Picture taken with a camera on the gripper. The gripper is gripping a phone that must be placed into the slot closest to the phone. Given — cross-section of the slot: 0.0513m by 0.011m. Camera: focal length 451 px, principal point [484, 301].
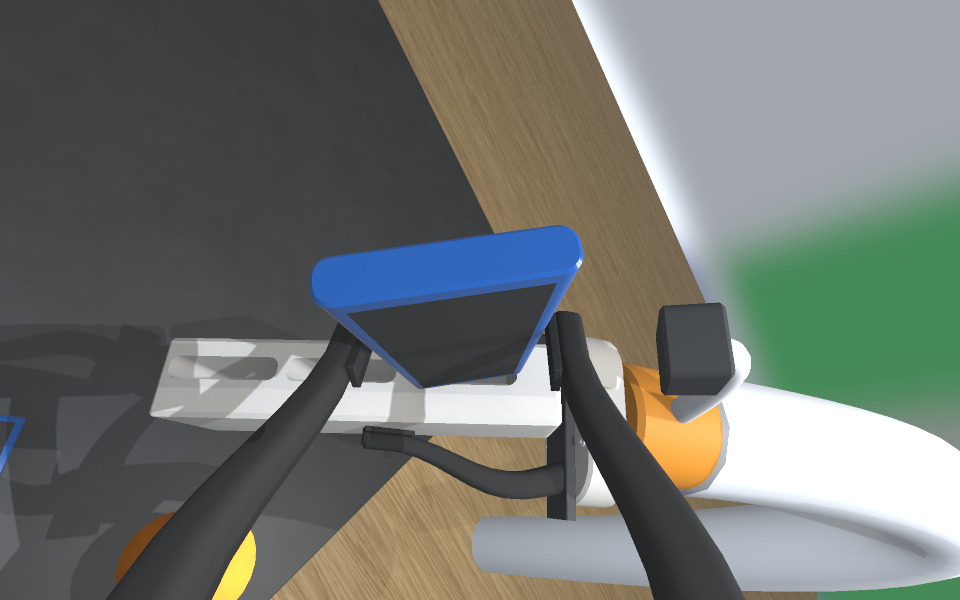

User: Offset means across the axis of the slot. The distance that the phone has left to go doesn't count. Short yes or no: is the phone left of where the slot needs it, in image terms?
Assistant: No

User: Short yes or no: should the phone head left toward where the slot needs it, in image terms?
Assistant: Yes

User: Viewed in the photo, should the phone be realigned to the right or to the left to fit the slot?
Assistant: Left

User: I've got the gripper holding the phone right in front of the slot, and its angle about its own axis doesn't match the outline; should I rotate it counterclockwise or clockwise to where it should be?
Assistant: Rotate it 10° clockwise.

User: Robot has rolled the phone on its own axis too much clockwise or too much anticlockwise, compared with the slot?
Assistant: anticlockwise

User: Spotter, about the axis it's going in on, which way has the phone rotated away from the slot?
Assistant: Counterclockwise

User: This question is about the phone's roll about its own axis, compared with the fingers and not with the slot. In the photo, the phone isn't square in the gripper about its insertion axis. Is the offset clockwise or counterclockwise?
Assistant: Counterclockwise

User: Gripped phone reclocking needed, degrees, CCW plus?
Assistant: -10°

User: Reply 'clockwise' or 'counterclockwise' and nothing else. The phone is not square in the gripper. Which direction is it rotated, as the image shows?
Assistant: counterclockwise

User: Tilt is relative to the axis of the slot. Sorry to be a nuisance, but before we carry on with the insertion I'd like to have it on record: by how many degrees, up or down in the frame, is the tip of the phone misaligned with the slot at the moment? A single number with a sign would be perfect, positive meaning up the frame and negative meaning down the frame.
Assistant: +6°
